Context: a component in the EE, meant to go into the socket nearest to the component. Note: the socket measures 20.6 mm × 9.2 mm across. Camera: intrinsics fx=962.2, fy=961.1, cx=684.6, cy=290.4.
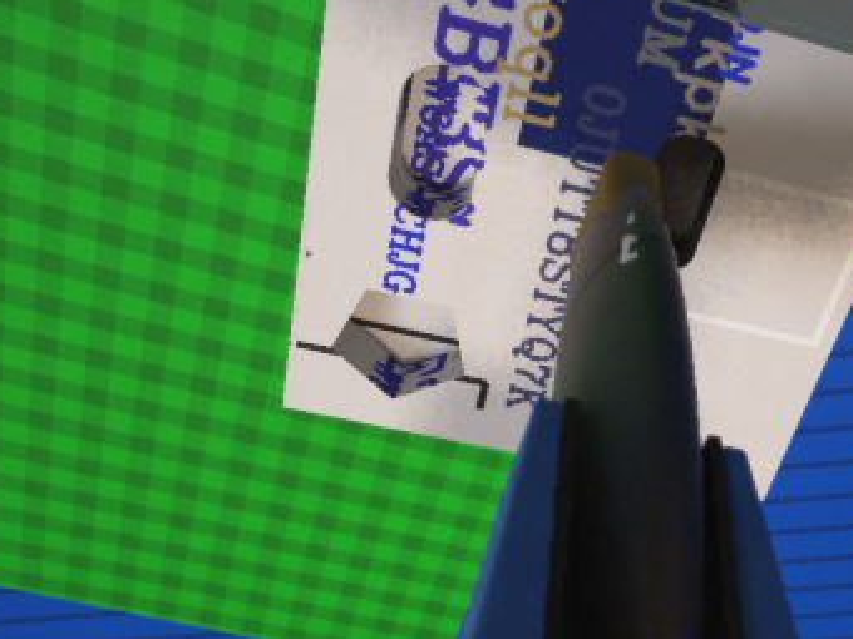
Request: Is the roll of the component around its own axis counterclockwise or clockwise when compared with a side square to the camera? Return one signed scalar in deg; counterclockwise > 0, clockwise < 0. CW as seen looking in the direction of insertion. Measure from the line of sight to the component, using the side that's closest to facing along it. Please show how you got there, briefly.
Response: Across its tip, its midline runs from [588, 205] to [637, 218]
Square to the camera, that would run from [586, 212] to [639, 211]
So it's rolled about 19° clockwise
Final answer: -19
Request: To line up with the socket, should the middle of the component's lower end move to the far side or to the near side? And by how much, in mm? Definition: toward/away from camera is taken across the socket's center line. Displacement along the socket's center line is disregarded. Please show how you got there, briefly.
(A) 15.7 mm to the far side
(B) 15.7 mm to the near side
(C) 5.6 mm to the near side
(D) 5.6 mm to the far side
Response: Tip at [613, 211], socket at [676, 205]
Gap along the axis ≈ 13.1 mm
Pushed straight in, it lands at [615, 168]
Its miss has a component of 38.2 px to the near side
Scale that way ≈ 6.77 px/mm
Offset = 38.2 / 6.77 = 5.6 mm
Final answer: D
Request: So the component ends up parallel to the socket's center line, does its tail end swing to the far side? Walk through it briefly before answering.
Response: If it were straight, the component would be seen about 26° from end-on
It's seen about 35° from end-on
Its tail end leans 35 - 26 = 9° to the far side, so its tip points to the near side
Final answer: no
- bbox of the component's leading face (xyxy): [567, 146, 661, 270]
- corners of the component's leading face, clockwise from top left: [609, 146], [661, 161], [616, 270], [567, 258]
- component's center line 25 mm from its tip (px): [615, 354]
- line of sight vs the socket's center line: 26 deg
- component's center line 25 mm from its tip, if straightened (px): [607, 324]
